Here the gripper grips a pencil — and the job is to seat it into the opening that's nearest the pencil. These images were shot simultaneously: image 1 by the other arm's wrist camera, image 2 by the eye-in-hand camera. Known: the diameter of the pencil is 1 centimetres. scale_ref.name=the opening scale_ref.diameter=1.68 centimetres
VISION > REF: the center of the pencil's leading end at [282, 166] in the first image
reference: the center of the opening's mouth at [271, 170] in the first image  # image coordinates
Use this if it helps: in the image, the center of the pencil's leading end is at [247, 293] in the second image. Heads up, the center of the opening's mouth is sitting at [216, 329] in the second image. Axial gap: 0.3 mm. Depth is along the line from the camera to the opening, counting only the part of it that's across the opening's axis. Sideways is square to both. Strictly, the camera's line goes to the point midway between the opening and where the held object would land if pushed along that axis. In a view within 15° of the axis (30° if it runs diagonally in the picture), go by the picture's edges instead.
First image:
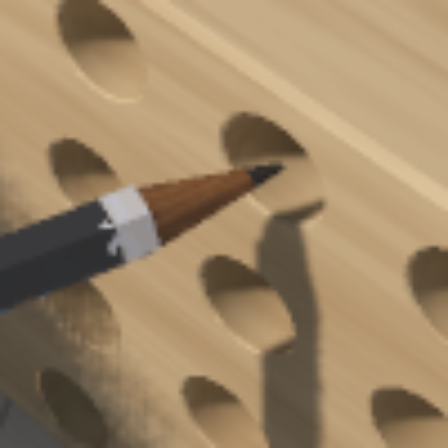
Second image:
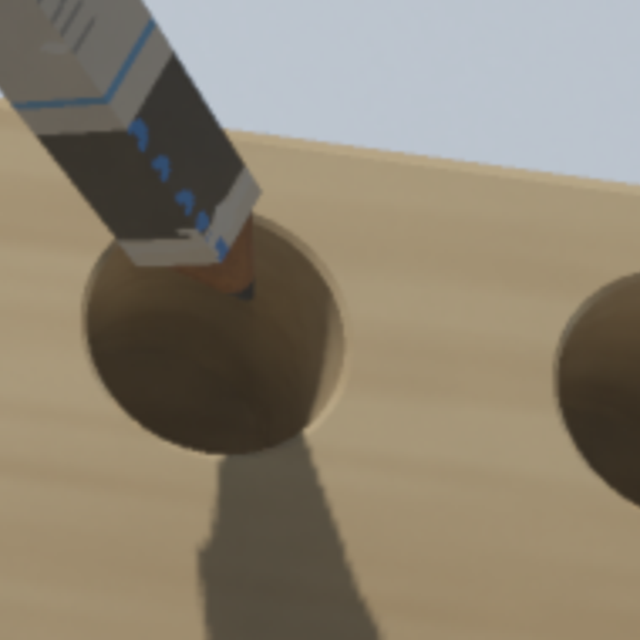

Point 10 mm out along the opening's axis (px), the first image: [220, 211]
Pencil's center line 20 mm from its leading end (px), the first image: [141, 220]
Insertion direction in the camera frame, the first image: [0.75, -0.51, 0.42]
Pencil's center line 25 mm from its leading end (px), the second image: [158, 167]
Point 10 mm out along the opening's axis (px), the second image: [244, 273]
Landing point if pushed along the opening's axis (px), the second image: [246, 295]
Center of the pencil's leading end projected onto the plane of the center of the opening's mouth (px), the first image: [284, 165]
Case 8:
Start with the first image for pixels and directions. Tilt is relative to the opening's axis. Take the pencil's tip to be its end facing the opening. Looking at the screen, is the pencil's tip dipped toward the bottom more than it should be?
Yes
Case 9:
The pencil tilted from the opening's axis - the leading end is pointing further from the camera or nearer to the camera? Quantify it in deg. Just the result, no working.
14 degrees nearer
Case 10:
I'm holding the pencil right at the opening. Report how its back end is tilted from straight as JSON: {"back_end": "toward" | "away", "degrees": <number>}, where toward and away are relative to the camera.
{"back_end": "away", "degrees": 14}
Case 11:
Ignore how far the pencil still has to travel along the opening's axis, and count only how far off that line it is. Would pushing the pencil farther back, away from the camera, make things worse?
No
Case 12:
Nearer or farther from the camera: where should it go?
farther
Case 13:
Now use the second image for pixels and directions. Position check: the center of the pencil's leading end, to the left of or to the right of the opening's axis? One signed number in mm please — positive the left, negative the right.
-0.7
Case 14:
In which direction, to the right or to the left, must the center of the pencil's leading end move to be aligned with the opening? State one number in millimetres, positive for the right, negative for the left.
-0.7
